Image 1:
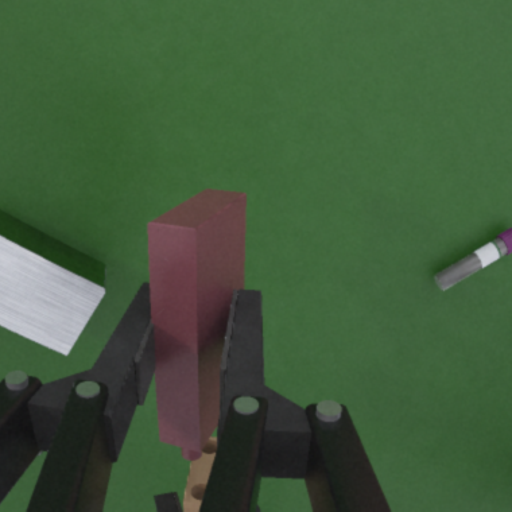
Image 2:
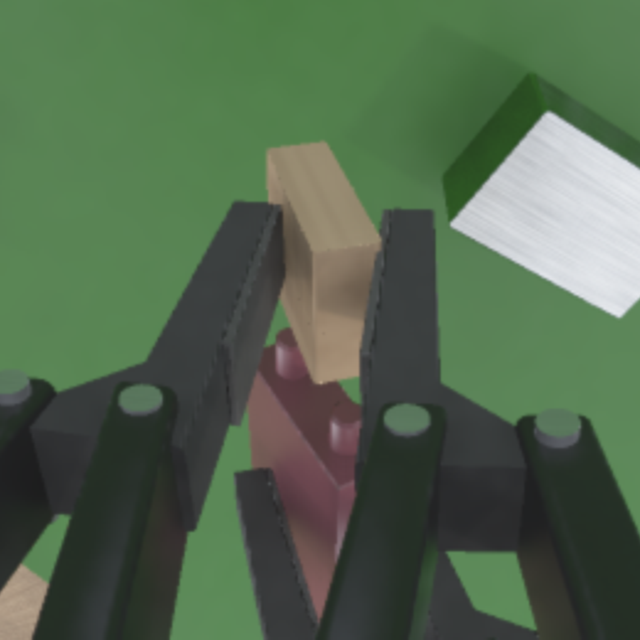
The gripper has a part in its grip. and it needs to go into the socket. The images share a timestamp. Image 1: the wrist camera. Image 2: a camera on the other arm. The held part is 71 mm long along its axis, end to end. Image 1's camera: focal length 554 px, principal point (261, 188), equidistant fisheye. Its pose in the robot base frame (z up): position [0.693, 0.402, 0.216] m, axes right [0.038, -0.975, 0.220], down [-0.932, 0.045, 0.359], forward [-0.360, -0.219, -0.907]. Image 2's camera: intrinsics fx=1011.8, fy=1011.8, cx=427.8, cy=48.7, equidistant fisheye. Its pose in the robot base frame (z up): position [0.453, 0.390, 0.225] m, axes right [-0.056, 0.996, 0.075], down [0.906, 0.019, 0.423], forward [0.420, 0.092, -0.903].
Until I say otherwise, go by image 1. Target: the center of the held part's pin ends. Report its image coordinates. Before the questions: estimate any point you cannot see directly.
(204, 436)

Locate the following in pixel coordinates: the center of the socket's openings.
(205, 468)

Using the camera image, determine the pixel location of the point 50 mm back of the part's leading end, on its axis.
(201, 283)

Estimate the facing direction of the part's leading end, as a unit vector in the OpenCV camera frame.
[-0.03, 0.97, 0.25]

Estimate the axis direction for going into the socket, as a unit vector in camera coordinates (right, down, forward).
[-0.04, 0.93, 0.37]

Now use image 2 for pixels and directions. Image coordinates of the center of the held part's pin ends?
(319, 373)

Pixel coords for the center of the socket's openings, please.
(320, 321)

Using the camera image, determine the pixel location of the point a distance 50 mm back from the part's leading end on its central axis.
(317, 528)

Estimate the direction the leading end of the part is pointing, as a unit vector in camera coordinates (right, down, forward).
[0.09, -0.85, -0.52]

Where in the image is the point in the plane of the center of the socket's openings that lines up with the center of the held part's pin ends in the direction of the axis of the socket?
(318, 313)

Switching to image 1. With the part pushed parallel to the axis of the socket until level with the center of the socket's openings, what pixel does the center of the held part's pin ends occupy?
(205, 463)

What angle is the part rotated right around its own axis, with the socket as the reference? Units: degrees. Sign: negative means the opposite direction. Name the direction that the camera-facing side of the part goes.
-14

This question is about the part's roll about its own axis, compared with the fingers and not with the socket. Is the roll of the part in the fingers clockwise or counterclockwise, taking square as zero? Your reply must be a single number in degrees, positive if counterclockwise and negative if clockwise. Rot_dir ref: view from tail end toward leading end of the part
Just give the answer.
-15

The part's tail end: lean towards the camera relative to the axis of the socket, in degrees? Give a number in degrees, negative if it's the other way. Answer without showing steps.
-8

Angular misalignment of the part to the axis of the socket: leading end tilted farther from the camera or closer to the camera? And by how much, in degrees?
Closer, 8°

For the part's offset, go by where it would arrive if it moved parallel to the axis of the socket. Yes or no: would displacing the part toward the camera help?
Yes

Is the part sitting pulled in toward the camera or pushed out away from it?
Pushed out away from the camera, 2 mm.
